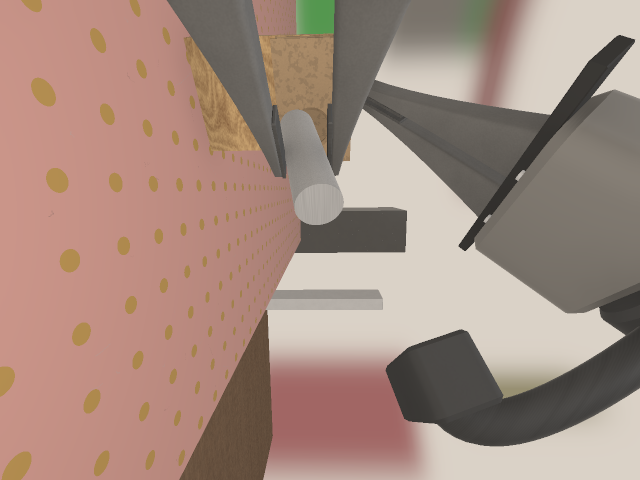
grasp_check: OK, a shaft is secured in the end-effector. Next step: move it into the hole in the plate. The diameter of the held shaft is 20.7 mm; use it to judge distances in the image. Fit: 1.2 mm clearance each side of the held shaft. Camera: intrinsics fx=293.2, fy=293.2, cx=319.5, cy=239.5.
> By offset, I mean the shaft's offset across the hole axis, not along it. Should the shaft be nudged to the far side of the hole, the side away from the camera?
Yes

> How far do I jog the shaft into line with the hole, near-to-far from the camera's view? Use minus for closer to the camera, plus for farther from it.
+3.9 mm

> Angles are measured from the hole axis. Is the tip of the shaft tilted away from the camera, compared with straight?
No

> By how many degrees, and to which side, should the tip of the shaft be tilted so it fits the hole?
11° to the right

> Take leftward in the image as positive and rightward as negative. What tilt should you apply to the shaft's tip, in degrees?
-11°

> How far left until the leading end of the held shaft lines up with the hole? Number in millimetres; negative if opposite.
-9.5

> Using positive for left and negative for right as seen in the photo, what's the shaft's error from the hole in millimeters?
+9.5 mm

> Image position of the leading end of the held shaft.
(296, 126)

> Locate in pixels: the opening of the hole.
(311, 128)

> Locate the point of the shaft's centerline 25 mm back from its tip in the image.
(301, 144)

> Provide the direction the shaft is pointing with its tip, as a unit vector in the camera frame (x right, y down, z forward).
[-0.17, -0.67, 0.72]

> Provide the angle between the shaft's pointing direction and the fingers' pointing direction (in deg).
68

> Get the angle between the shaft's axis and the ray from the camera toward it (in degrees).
22

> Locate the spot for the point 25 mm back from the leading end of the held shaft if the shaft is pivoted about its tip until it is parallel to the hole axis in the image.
(293, 140)

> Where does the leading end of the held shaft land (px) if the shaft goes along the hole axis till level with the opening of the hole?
(298, 119)

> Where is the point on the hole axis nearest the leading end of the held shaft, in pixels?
(310, 136)
